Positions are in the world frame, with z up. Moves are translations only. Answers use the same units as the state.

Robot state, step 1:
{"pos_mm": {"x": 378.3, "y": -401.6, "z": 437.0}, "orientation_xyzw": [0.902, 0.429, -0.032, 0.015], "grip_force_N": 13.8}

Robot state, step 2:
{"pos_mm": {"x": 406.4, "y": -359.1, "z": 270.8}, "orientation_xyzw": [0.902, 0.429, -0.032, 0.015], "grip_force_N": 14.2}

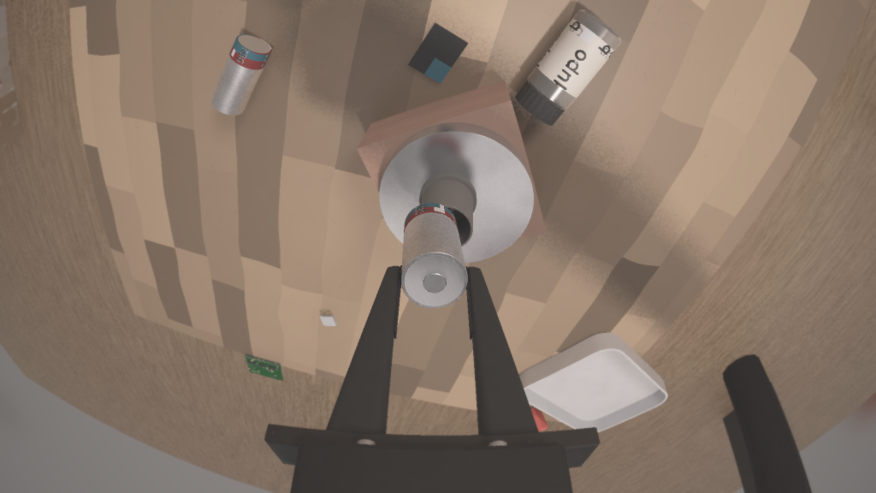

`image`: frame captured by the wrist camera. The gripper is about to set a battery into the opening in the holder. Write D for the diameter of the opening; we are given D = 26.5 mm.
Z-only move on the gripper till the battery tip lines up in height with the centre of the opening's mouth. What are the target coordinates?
{"x": 406.4, "y": -359.1, "z": 264.2}
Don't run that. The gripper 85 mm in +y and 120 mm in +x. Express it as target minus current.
{"x": 120.0, "y": 85.0, "z": 0.0}
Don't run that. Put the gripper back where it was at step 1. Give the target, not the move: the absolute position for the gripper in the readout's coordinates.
{"x": 378.3, "y": -401.6, "z": 437.0}
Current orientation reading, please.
[0.902, 0.429, -0.032, 0.015]
